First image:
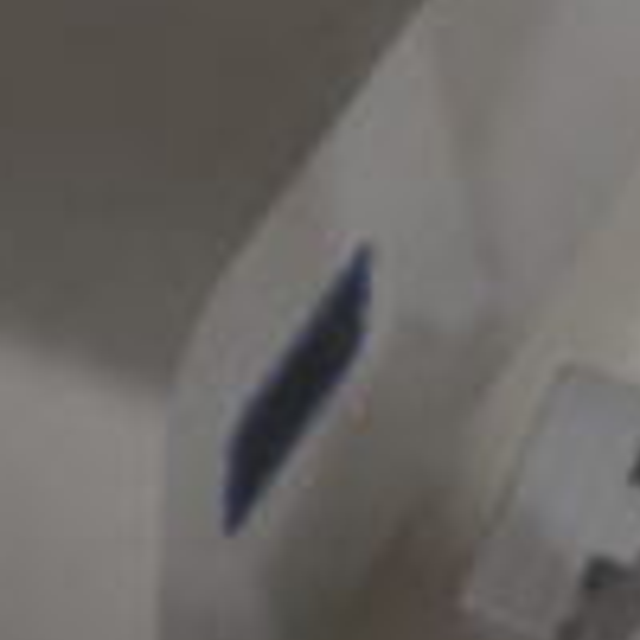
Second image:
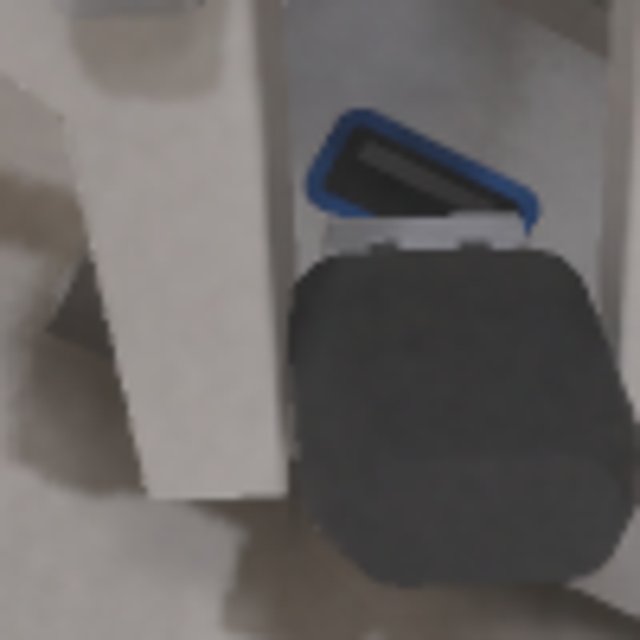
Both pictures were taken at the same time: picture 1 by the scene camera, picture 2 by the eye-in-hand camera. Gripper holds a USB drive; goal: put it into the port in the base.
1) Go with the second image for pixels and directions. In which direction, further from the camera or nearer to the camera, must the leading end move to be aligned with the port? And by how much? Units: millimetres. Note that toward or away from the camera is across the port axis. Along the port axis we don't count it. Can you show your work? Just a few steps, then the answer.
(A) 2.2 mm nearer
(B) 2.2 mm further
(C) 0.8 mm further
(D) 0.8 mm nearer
The second image: leading end at [421, 249], port at [422, 196]
The first image: leading end at [517, 494], port at [298, 387]
Let g be the gap along the axis, d the offset away from the second image's camera, and s the offset to the right in the second image
s ≈ -1.1 mm
In the second image it looks 3.1 mm out along the axis: 0.34 g + 0.94 d + 0.01 s = 3.1
In the first image it looks 10.6 mm out along the axis: 0.96 g + 0.28 d - 0.01 s = 10.6
Solving: g = 11.3 mm, d = -0.8 mm
Answer: C
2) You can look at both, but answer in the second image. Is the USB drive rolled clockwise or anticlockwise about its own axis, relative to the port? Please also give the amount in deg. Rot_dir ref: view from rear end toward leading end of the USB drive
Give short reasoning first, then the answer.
Across its leading end, its midline runs from [323, 252] to [519, 247]
Matched to the port, that would run from [335, 207] to [506, 292]
So it's rolled about 30° anticlockwise
Answer: Anticlockwise, 30 degrees
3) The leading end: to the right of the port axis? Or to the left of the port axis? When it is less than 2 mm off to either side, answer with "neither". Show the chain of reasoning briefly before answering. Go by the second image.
Leading end at [421, 249], port at [422, 196]
Gap along the axis ≈ 11.3 mm
Pushed straight in, it lands at [402, 191]
Its miss has a component of 17.0 px to the left
Scale that way ≈ 15.36 px/mm
Offset = 17.0 / 15.36 = 1.1 mm
Answer: neither
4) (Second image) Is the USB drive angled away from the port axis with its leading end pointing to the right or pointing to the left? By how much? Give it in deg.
Right, 1 degree
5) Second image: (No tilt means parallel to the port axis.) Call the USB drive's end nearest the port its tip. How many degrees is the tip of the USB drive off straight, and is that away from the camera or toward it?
2°, away from the camera
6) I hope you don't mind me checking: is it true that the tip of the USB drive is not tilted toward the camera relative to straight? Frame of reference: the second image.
Yes
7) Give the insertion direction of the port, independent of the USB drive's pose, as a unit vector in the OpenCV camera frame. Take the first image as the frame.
[-0.89, -0.32, 0.32]
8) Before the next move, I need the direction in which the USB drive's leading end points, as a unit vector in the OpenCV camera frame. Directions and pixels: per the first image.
[-0.87, -0.35, 0.34]
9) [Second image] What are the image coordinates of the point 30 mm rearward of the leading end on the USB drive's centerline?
[466, 441]
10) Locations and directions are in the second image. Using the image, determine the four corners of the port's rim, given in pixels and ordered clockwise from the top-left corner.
[356, 121], [526, 205], [486, 270], [317, 188]
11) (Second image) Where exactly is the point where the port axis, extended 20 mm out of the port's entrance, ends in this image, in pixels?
[460, 306]
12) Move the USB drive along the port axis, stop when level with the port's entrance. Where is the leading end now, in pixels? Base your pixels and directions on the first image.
[285, 410]
